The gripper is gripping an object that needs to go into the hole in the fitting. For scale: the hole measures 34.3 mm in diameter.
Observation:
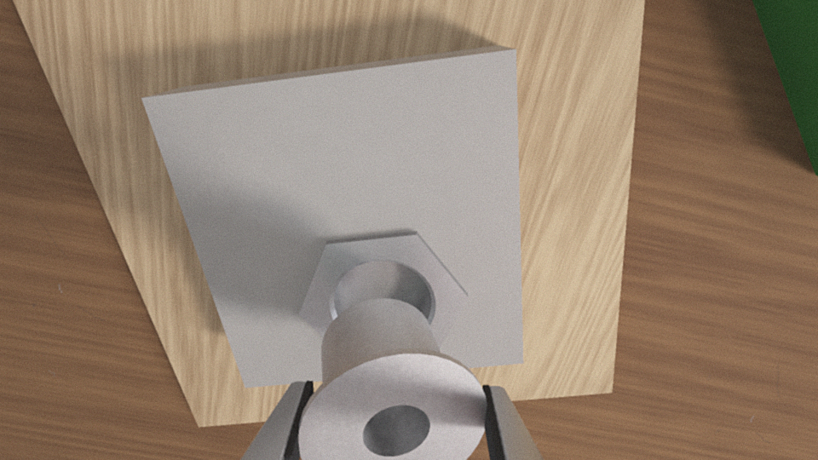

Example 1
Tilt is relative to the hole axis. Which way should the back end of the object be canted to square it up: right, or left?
It should be canted left.

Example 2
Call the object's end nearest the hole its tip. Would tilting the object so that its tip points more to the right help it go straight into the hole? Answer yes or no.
yes

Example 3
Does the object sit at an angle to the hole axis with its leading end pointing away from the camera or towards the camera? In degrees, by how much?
Away, 2°

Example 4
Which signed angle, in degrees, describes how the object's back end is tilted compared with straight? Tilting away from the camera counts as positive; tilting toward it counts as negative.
-2°
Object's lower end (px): [377, 346]
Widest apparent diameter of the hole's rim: 98 px
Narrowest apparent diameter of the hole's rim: 82 px
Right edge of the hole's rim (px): [431, 311]
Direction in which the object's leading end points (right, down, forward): [-0.20, -0.40, 0.90]
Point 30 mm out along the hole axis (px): [375, 365]
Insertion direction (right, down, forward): [0.01, -0.42, 0.91]
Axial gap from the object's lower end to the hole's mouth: 21.6 mm
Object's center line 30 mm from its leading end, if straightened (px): [368, 426]
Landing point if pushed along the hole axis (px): [382, 306]
